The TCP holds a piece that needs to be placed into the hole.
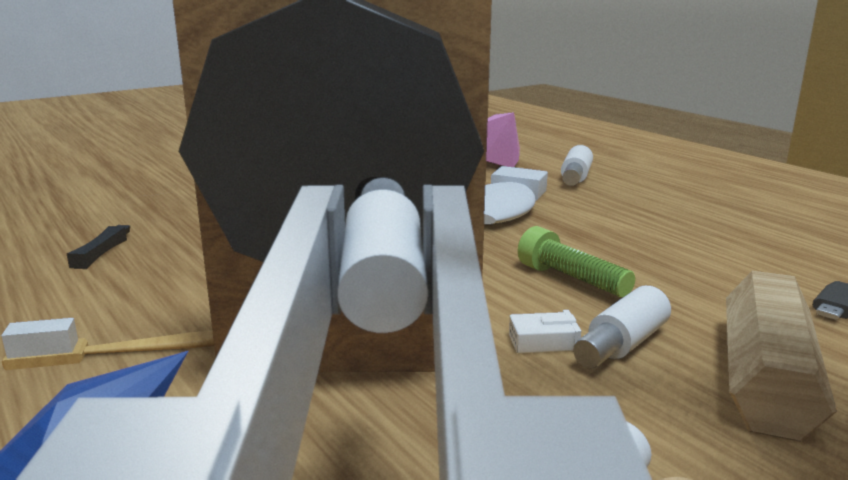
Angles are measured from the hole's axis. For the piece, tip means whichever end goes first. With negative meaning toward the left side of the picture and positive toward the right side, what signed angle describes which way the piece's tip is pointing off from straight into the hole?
-3°
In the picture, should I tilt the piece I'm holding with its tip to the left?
No
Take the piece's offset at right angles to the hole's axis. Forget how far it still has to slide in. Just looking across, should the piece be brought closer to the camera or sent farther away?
farther away
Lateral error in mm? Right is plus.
2 mm
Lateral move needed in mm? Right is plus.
-2 mm
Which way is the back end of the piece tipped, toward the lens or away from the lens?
Away from the lens
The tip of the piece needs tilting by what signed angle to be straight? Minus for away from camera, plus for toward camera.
-3°
